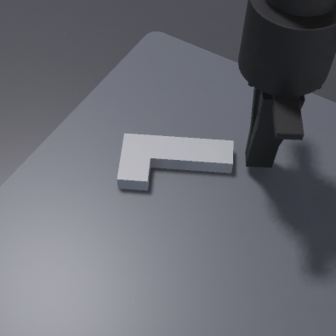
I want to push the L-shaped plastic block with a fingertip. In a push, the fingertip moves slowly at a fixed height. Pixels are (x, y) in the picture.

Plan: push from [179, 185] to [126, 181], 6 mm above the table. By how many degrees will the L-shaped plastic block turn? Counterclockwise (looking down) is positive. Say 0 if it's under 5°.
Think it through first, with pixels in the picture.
In the picture, it goes mostly left.
The center of mass is at [168, 157].
The push's line passes below the center of mass.
Pushing left, below the center of mass, turns it clockwise.
Answer: -23
